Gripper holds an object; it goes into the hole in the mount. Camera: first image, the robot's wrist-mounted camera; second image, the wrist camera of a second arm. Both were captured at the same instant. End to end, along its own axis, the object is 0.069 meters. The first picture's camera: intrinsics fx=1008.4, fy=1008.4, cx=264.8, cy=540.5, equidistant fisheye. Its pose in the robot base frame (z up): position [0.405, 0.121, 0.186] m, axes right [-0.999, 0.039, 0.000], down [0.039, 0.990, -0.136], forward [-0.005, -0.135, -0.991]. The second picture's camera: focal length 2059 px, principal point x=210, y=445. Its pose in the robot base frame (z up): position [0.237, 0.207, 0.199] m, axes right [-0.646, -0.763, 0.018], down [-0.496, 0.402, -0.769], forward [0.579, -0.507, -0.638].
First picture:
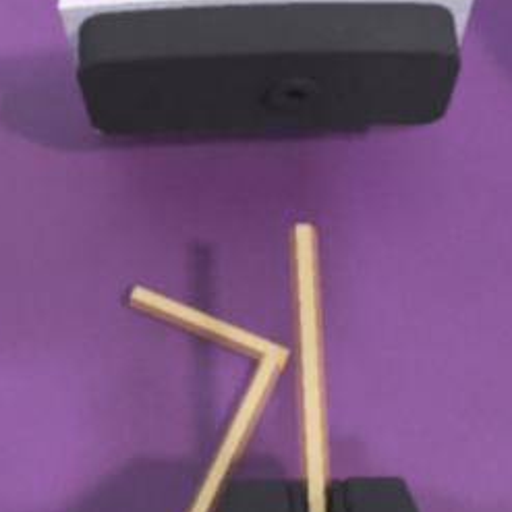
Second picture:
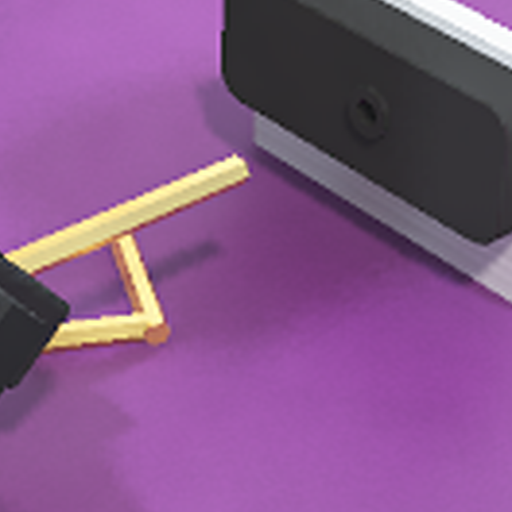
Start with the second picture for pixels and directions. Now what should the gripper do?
It's lined up and straight, so slide it straight in.
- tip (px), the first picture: x=302, y=228
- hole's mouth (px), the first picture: x=294, y=96
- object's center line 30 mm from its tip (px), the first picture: x=313, y=447
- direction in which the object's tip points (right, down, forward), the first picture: [-0.04, -0.99, 0.14]
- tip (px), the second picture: x=241, y=169
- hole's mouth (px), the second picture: x=366, y=113
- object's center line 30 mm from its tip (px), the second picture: x=43, y=255
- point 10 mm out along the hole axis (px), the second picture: x=308, y=138
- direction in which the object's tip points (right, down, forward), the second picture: [0.76, -0.40, 0.50]
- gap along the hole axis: 21.2 mm
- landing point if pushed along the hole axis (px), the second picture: x=366, y=114
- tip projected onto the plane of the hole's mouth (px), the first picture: x=294, y=96

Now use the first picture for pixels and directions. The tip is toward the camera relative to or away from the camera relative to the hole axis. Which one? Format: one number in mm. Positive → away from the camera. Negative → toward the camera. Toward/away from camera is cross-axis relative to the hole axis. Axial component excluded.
0.1

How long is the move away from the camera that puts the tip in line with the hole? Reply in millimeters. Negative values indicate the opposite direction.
-0.1
